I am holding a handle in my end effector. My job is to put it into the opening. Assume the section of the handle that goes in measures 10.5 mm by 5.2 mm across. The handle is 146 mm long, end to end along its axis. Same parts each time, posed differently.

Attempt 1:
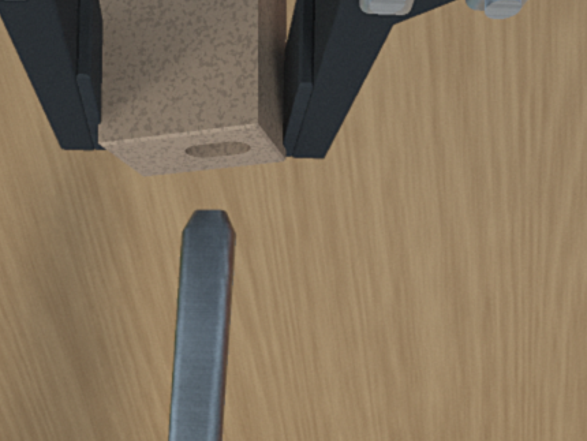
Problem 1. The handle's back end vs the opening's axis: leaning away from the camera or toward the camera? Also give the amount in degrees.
0°
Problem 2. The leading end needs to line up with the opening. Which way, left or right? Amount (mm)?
Right, 1.4 mm
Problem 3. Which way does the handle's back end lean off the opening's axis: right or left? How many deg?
Left, 4°
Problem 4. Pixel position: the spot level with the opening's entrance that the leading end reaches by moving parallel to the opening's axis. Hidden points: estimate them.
(210, 150)

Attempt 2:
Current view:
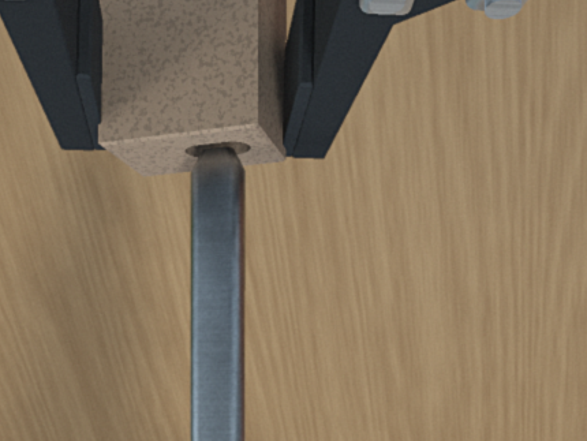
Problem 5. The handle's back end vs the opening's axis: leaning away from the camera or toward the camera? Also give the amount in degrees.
0°
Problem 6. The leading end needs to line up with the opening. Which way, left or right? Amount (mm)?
0.0 mm
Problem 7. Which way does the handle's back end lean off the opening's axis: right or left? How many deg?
0°
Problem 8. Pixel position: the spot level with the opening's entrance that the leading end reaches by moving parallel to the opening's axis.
(217, 149)

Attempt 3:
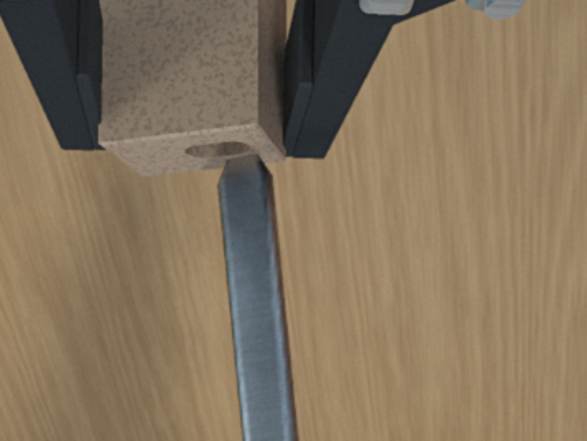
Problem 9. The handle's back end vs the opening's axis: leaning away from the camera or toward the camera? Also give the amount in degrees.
Toward, 1°
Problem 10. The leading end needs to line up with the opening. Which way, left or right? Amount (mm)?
Left, 4.6 mm
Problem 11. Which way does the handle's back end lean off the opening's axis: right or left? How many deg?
Right, 6°
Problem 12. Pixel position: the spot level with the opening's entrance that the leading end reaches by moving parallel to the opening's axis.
(242, 146)

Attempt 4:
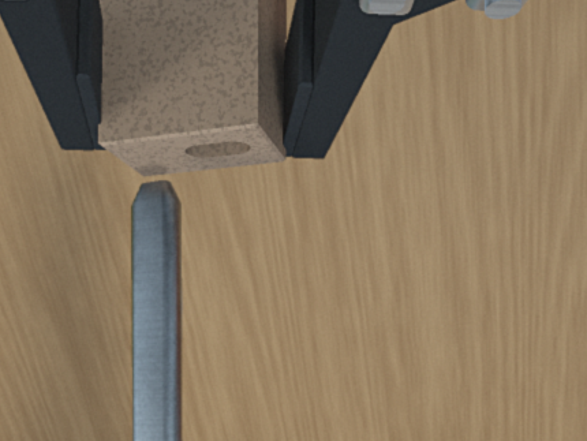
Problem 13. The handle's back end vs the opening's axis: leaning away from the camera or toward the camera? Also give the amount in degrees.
Away, 1°
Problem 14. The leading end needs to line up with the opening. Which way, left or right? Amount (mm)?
Right, 11.6 mm
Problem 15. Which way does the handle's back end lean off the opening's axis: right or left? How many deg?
0°
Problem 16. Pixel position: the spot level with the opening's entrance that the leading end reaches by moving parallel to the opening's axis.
(155, 157)
